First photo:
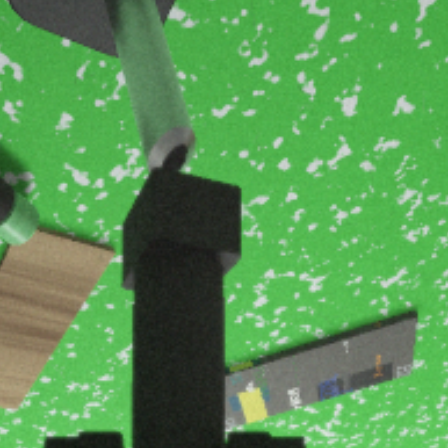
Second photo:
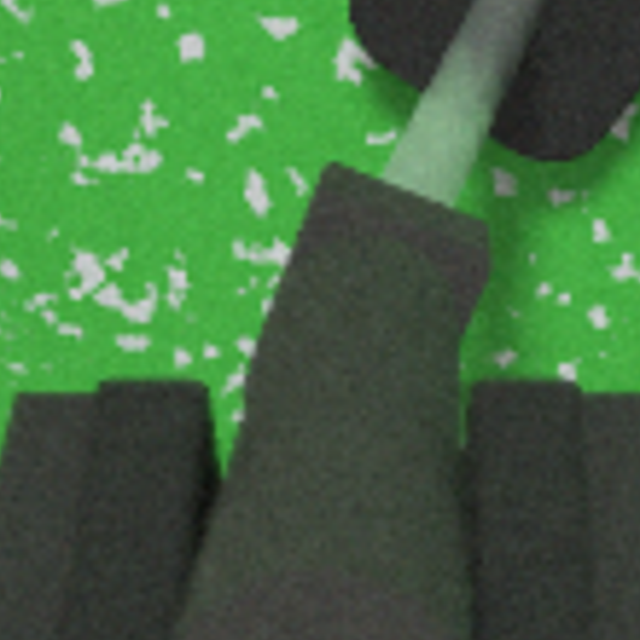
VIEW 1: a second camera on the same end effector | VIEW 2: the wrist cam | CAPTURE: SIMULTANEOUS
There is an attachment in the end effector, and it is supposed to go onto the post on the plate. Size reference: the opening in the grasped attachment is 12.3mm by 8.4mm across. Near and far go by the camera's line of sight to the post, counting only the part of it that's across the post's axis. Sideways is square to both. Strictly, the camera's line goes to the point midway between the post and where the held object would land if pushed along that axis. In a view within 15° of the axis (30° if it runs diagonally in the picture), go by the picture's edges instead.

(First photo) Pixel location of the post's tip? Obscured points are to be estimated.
(173, 162)
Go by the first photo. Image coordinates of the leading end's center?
(179, 206)
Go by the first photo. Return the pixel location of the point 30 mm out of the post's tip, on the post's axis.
(212, 301)
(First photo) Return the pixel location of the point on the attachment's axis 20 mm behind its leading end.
(178, 320)
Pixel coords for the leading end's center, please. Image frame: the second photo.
(369, 291)
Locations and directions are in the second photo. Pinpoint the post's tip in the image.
(384, 258)
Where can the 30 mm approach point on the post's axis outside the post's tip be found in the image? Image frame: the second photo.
(291, 445)
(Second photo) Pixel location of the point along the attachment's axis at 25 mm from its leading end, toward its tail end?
(358, 380)
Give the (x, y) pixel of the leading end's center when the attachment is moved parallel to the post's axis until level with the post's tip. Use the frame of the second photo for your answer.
(392, 245)
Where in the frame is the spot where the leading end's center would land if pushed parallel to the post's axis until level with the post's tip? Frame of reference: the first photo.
(169, 170)
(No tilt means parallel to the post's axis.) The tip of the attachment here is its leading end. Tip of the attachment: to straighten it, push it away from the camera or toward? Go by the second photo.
Toward
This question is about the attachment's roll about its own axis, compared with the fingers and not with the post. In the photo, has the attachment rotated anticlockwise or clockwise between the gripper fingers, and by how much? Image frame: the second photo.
It has rotated 22° clockwise between the fingers.
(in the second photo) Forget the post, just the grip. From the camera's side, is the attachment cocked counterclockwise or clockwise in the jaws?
clockwise
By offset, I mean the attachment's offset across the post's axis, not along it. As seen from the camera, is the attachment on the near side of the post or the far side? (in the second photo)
near
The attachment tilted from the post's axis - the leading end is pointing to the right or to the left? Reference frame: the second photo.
left
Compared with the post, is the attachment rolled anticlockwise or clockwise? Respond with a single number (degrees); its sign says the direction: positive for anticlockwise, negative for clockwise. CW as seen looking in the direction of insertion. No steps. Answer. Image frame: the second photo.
10
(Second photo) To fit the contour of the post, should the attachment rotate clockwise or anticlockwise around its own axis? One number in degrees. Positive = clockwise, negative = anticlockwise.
10
